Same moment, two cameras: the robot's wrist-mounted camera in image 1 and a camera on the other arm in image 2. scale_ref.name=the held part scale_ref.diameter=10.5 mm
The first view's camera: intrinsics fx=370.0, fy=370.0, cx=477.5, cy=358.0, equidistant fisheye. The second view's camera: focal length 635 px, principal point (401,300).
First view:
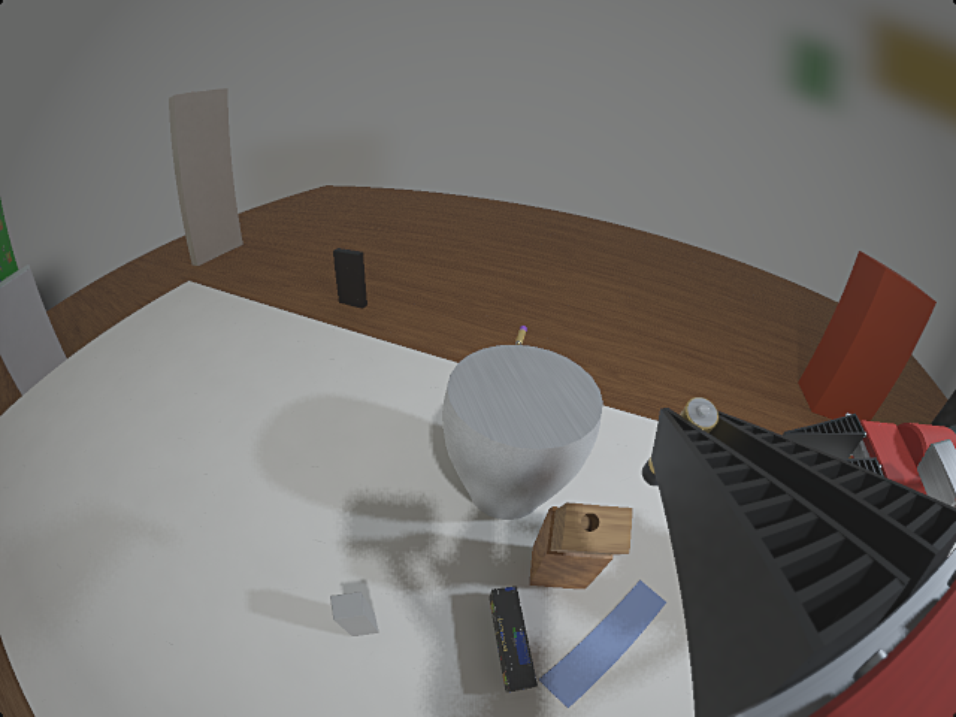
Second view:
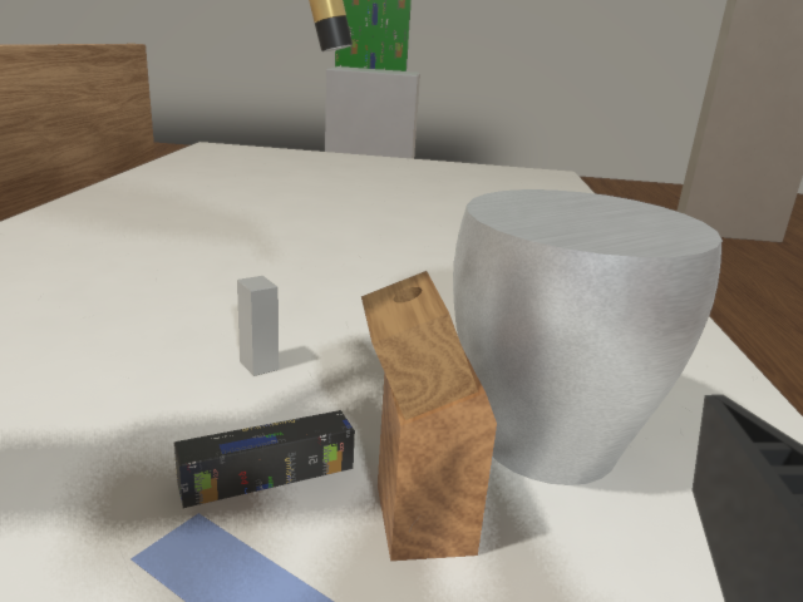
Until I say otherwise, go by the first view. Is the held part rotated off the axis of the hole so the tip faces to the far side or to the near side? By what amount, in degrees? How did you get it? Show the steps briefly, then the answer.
Tip at (654,473)
30 mm back along its center line: (684,436)
If it were straight, that would be at (694,449)
The difference has a component of 2.0 px to the near side
At about 2.6 px/mm, that's 2.0 / 2.6 = 0.8 mm
Its back end leans asin(0.8 / 30) = 2° that way, so its tip points to the far side
=> far side, 2°

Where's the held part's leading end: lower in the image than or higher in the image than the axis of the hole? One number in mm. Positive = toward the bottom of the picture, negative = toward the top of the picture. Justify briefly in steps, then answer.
Tip at (654,473), hole at (590,522)
Gap along the axis ≈ 90.1 mm
Pushed straight in, it lands at (588,509)
Its miss has a component of 12.8 px toward the top of the picture
Scale that way ≈ 1.63 px/mm
Offset = 12.8 / 1.63 = 7.9 mm
=> -7.9

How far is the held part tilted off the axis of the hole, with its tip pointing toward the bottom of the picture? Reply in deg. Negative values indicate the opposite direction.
10

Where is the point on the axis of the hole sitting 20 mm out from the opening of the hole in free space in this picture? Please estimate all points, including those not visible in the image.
(600,518)

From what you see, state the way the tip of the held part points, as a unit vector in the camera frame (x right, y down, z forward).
[0.08, 0.64, 0.77]

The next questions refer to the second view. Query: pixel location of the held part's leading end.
(337,48)

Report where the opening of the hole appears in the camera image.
(407,294)

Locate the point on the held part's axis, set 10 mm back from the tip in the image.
(329,15)

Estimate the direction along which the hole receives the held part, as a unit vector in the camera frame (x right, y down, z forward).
[0.34, 0.84, 0.42]

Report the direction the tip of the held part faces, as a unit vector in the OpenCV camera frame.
[0.22, 0.92, 0.32]

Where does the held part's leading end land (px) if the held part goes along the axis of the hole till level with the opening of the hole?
(426,285)

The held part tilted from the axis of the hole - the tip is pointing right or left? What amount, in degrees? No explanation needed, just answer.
left, 8°
